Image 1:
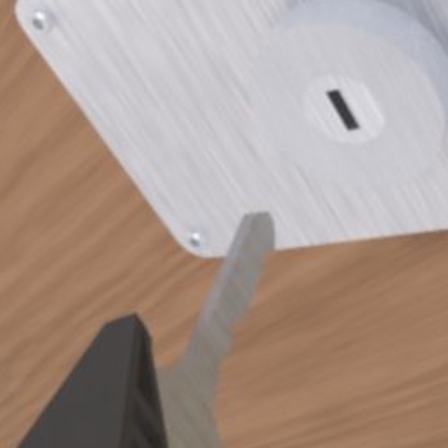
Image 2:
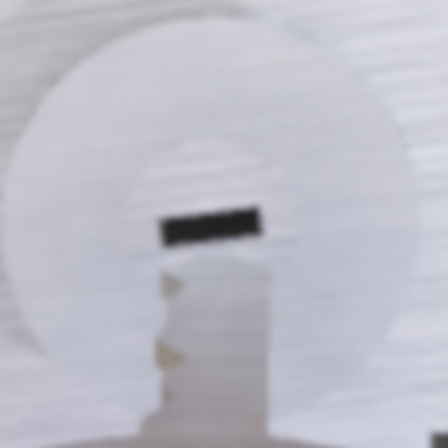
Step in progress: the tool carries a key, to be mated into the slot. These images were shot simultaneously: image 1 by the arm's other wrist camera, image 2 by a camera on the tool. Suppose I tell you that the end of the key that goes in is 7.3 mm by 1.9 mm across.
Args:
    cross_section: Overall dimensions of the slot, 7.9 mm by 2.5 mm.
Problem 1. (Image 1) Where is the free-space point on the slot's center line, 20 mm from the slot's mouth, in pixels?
[295, 197]
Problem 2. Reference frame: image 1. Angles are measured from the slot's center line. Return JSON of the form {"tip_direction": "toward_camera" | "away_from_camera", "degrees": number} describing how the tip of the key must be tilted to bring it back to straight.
{"tip_direction": "toward_camera", "degrees": 3}
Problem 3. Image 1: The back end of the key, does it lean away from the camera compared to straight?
No
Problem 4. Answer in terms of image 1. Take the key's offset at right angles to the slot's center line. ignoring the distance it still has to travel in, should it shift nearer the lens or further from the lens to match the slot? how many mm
nearer the lens, 1 mm
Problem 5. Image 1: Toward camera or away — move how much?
1 mm toward the camera.
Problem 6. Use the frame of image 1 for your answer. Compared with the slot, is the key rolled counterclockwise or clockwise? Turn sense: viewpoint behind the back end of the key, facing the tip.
clockwise
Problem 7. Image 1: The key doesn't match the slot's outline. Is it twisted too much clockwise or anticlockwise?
clockwise
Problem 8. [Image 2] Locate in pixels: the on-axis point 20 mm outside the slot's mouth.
[208, 287]
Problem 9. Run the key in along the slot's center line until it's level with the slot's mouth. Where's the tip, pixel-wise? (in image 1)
[327, 108]
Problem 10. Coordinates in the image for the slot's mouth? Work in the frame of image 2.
[210, 227]
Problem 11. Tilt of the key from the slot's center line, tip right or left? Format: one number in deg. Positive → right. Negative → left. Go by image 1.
-5
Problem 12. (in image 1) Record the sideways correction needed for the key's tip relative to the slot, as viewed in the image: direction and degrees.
Right, 5°
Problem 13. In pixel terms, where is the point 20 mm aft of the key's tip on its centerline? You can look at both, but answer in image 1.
[222, 322]
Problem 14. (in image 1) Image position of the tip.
[265, 217]
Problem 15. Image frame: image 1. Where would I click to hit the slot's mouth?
[343, 110]
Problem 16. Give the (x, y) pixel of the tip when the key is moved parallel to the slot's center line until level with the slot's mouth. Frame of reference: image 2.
[219, 194]
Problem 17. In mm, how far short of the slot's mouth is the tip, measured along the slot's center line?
25 mm
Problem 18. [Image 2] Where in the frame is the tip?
[217, 268]
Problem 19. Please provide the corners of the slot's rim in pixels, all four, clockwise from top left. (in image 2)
[157, 217], [260, 204], [264, 236], [161, 249]
